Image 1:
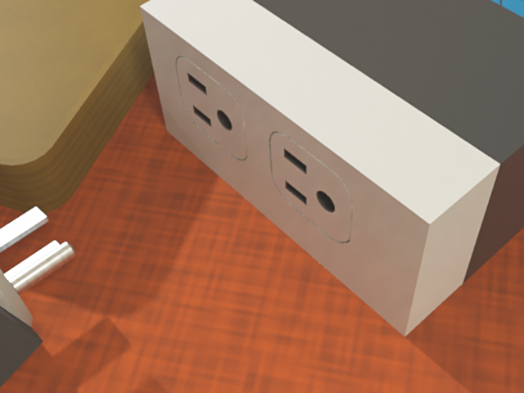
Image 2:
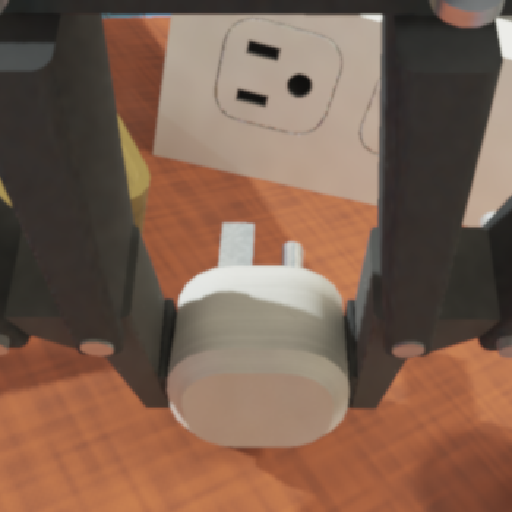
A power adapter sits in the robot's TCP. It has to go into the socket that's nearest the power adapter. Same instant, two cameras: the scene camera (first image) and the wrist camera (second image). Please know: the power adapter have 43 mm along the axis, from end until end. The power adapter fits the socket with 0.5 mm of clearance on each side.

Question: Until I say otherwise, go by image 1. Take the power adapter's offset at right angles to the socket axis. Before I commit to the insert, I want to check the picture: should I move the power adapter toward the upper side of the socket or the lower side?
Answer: Move it toward the upper side in the picture.

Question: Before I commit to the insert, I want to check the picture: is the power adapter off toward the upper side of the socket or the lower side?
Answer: It's off toward the lower side in the picture.

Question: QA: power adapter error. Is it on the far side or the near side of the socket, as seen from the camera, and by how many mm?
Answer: Far side, 7.6 mm

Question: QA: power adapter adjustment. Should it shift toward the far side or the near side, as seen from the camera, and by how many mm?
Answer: Near side, 7.6 mm

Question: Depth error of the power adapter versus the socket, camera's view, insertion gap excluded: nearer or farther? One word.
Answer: farther
